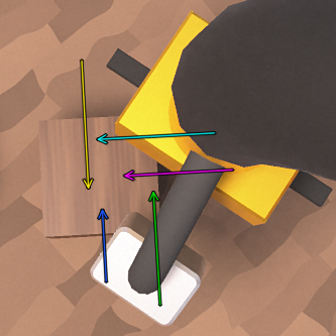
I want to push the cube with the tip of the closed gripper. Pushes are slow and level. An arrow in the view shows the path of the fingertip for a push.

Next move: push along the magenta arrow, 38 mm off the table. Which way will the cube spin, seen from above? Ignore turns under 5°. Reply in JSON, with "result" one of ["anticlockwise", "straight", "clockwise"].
{"result": "straight"}
